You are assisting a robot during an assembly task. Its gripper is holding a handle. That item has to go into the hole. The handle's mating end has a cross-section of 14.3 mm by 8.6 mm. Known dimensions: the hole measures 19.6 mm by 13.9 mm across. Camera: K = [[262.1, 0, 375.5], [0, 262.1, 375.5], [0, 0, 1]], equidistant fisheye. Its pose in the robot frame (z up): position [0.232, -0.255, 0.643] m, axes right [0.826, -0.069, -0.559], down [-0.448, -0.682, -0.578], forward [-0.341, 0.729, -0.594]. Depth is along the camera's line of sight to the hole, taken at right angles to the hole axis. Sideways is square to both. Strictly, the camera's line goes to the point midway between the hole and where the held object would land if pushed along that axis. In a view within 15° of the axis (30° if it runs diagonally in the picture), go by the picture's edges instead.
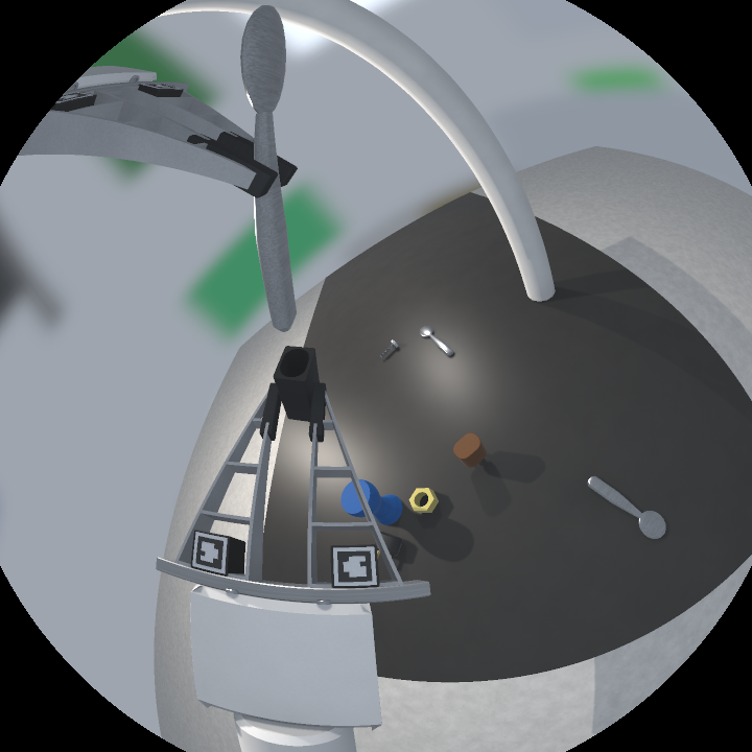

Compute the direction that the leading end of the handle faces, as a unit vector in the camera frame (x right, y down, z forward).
[-0.08, 0.64, 0.76]
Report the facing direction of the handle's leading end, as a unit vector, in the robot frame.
[-0.61, 0.12, -0.78]
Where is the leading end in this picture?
(286, 325)
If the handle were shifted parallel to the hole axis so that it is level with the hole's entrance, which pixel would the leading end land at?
(294, 366)
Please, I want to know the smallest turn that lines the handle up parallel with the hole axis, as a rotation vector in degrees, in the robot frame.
[0, 0, 0]
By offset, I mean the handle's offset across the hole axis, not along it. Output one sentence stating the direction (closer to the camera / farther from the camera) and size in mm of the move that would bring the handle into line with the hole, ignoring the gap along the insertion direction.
Move it 2.5 mm farther from the camera.
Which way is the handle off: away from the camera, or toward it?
toward
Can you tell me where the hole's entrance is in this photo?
(294, 362)
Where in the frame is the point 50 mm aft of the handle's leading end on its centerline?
(269, 209)
